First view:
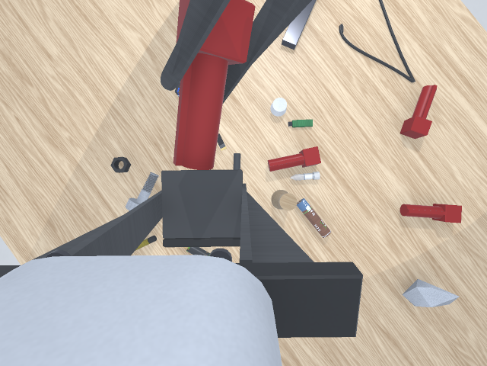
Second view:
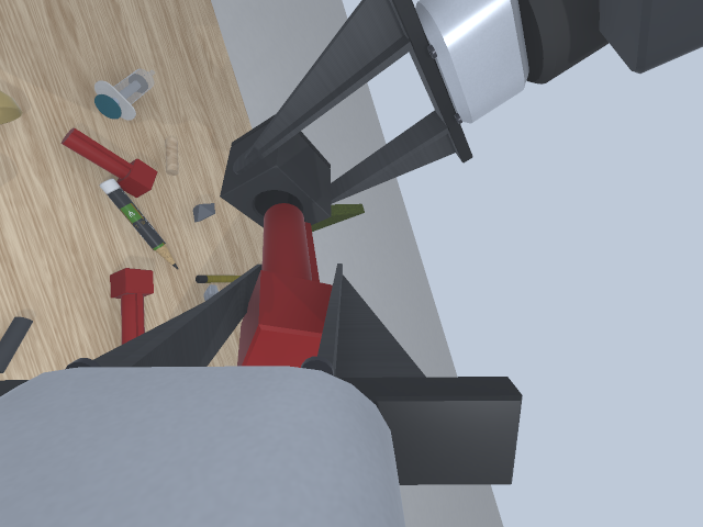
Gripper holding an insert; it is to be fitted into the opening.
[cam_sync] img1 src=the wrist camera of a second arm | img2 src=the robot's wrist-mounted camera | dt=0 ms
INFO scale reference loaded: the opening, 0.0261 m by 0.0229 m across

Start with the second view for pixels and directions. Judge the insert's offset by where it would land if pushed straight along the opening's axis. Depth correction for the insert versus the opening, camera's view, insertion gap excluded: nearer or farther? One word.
nearer

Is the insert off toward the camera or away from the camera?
away from the camera

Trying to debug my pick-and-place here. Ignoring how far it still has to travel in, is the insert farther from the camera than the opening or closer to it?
Farther

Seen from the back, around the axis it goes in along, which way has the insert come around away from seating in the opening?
Counterclockwise

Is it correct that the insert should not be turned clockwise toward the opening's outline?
No

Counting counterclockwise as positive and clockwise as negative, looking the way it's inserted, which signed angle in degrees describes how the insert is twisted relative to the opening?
32.0°

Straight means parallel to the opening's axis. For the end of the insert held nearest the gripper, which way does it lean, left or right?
right

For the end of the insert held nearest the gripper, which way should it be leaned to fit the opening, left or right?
left

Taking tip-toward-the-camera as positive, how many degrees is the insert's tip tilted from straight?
-19.3 degrees

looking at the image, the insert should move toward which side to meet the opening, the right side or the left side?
the left side
